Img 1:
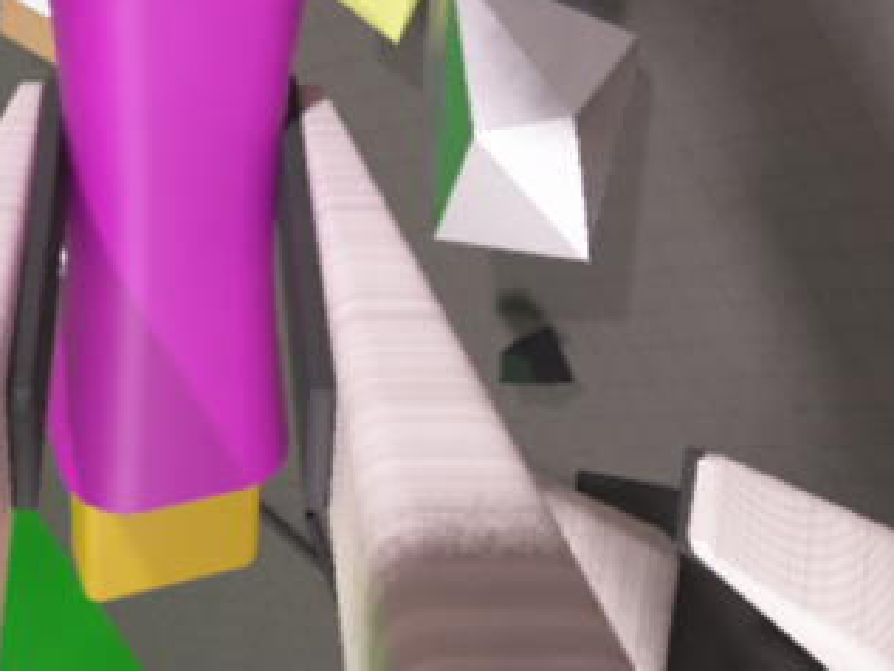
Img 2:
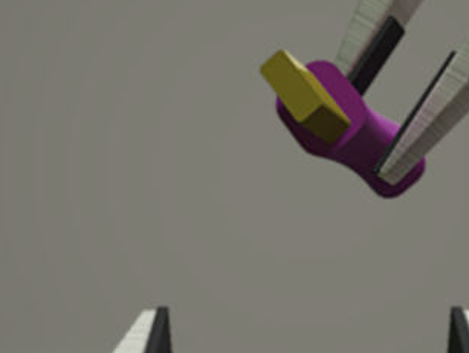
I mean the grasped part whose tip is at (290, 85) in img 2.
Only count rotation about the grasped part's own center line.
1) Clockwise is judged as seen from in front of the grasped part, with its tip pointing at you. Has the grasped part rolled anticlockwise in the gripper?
No
